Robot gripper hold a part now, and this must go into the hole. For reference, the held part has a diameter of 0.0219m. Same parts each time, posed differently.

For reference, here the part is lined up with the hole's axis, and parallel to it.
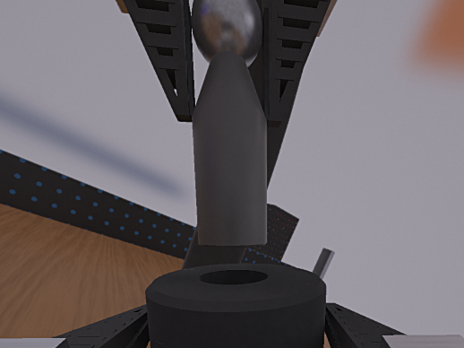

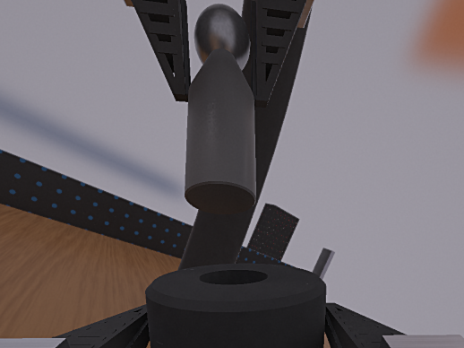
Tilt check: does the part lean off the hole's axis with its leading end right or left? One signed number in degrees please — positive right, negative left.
-2

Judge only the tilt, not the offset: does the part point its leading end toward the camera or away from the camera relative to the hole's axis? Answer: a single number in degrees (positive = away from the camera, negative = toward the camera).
-21

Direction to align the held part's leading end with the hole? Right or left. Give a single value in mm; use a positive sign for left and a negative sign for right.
-3

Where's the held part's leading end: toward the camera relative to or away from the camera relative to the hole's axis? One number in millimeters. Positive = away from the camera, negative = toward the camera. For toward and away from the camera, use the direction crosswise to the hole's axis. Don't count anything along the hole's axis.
0

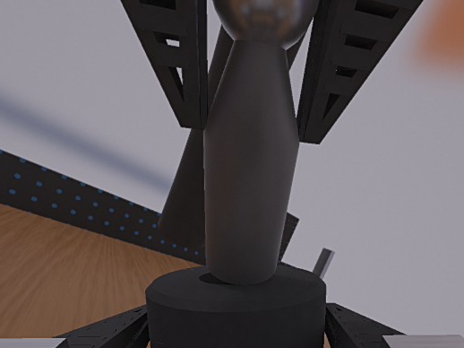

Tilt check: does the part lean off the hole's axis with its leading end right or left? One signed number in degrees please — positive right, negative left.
-4

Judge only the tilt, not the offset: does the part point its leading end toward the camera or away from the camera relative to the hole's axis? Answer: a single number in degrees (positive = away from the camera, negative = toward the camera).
27

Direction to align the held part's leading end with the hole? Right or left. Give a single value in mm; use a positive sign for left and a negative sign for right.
3

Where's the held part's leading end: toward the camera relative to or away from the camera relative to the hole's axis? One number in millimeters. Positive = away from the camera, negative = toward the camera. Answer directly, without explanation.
-4

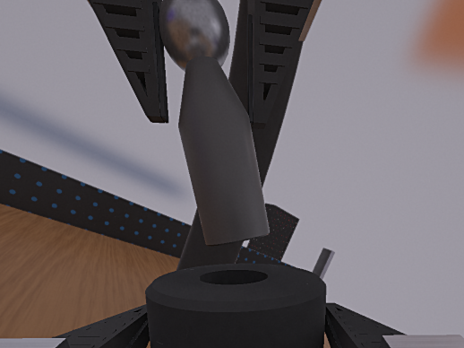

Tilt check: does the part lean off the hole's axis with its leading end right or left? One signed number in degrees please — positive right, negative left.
10

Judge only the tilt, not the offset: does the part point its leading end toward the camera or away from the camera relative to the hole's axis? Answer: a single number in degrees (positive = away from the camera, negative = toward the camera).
1

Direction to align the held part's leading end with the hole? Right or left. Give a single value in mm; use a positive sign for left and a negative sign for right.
2

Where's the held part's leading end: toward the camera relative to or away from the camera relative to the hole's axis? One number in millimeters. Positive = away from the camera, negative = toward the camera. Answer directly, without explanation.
4

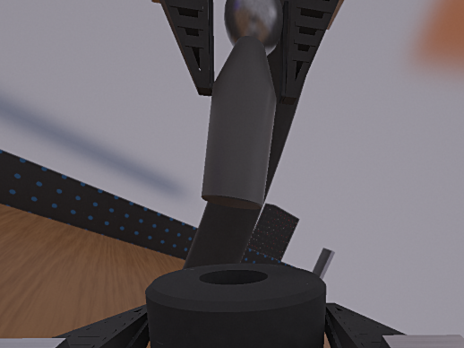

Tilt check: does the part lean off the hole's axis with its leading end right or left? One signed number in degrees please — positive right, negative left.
-8

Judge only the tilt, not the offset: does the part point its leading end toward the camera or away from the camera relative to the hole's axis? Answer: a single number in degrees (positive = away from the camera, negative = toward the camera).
-4

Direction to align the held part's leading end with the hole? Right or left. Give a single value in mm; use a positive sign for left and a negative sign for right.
0

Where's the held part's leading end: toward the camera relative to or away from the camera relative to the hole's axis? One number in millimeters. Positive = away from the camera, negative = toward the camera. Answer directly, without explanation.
11

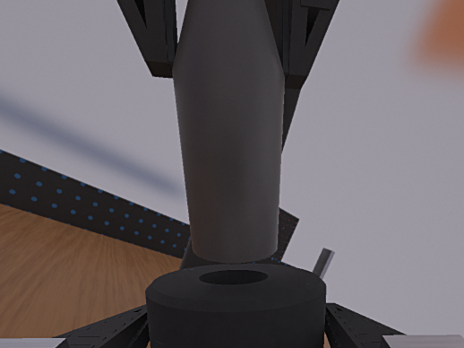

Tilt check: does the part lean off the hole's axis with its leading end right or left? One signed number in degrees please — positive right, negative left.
1

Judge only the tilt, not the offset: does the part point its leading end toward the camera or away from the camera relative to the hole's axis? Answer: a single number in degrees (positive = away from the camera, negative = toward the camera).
15

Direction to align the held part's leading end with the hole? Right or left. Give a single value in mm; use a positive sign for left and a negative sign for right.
1

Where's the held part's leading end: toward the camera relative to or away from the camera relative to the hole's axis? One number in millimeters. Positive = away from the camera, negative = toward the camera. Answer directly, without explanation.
-16
